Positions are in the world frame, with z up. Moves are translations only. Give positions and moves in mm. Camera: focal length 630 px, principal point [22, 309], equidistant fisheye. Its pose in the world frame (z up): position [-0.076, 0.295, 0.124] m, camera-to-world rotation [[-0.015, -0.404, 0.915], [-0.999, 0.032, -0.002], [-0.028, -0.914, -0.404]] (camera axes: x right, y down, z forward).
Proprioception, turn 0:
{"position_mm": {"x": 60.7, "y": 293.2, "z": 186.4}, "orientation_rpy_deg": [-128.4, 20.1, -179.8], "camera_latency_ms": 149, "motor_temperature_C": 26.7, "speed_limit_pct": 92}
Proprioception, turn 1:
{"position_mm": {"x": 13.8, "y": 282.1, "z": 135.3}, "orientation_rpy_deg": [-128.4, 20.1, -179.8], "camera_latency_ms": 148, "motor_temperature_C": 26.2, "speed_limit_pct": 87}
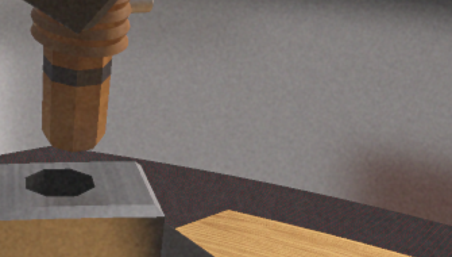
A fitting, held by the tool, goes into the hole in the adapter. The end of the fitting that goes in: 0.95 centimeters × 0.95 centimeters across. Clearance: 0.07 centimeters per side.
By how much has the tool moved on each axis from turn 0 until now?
{"x": -46.9, "y": -11.1, "z": -51.1}
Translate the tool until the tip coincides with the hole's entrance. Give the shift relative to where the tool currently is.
{"x": -2.5, "y": 2.4, "z": -6.8}
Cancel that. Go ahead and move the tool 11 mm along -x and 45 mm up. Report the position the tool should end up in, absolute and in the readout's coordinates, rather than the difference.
{"x": 2.8, "y": 282.1, "z": 180.3}
